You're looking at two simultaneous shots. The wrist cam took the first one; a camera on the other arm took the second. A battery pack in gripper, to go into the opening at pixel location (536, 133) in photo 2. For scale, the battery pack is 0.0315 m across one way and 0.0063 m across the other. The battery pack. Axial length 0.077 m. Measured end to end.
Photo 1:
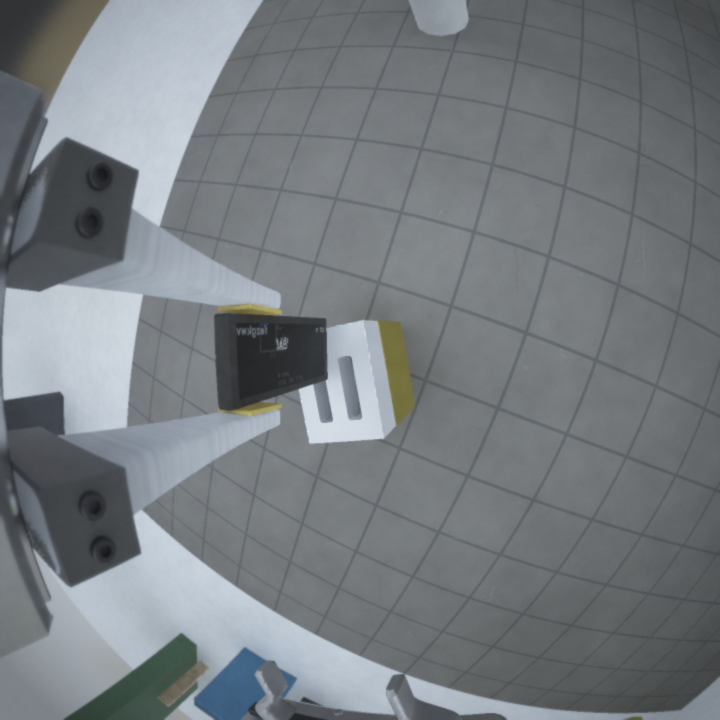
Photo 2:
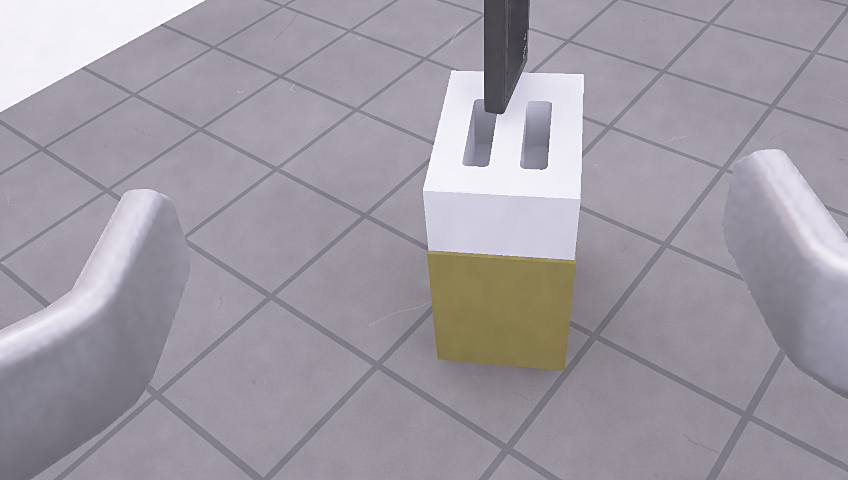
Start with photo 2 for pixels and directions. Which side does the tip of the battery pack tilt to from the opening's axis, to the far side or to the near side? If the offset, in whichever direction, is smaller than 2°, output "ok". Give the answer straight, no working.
ok
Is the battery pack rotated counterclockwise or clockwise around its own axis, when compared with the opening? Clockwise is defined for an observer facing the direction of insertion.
clockwise
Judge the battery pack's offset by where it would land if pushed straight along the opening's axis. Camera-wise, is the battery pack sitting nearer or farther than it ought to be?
farther
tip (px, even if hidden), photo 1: (322, 349)
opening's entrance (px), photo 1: (349, 388)
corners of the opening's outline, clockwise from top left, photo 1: (337, 357), (351, 355), (362, 419), (348, 420)
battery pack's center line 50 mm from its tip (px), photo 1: (266, 356)
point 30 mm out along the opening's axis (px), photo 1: (324, 399)
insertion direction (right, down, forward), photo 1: [0.34, -0.06, 0.94]
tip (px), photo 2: (506, 87)
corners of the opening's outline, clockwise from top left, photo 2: (527, 100), (552, 101), (547, 170), (519, 168)
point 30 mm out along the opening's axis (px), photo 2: (540, 43)
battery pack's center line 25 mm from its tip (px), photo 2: (508, 15)
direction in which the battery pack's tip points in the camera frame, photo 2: [0.06, 0.70, 0.71]
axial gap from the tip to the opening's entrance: 1 mm
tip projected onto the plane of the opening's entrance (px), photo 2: (506, 89)
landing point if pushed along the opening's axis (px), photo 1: (323, 349)
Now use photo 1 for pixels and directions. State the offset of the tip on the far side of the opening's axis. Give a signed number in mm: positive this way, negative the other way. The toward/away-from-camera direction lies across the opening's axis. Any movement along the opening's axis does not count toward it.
9
